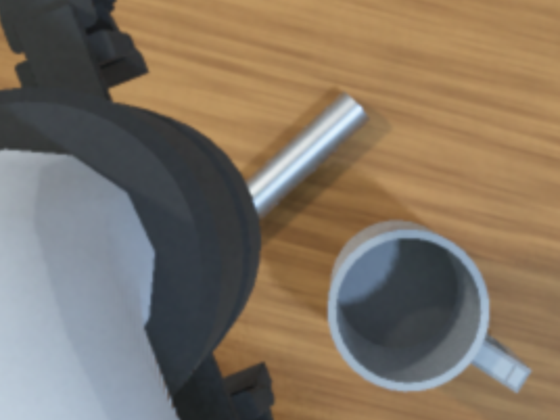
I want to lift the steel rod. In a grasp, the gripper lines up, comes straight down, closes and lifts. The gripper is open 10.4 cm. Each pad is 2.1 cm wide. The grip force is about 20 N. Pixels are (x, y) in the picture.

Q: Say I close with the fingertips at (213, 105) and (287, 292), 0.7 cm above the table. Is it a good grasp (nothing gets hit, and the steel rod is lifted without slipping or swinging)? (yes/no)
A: yes
